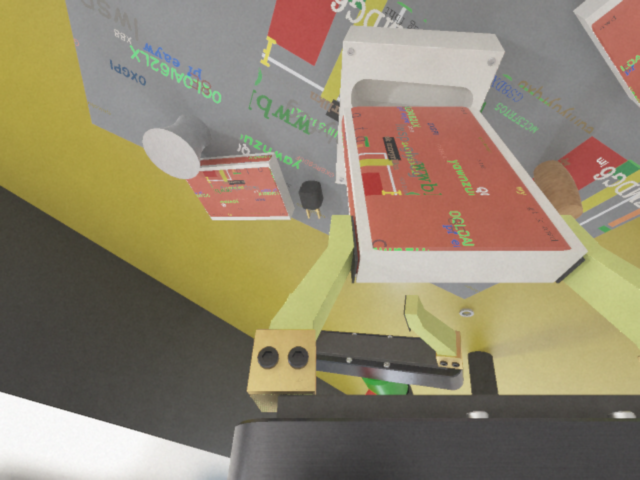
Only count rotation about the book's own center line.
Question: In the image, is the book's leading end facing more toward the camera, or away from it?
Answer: away

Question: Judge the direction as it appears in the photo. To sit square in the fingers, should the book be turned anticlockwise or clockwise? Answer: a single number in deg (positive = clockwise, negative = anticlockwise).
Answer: 0

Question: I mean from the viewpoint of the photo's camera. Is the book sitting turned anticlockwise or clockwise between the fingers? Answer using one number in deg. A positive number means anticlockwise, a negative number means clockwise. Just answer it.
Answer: 0
